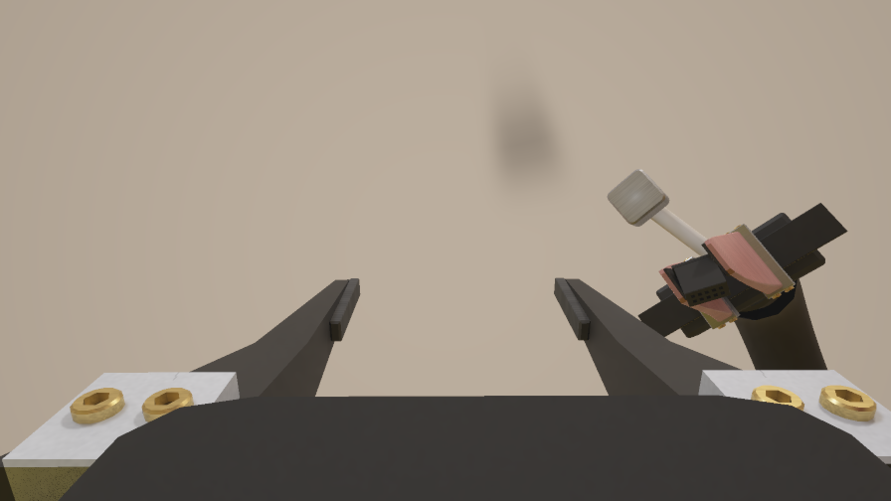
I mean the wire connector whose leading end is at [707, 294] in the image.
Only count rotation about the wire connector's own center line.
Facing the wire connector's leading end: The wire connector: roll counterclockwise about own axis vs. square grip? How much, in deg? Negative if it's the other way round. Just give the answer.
-18

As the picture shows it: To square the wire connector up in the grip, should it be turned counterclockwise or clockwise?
Counterclockwise

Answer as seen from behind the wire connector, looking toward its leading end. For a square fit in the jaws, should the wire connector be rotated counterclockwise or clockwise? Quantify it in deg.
Clockwise, 18 deg

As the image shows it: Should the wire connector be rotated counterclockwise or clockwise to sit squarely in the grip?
Counterclockwise
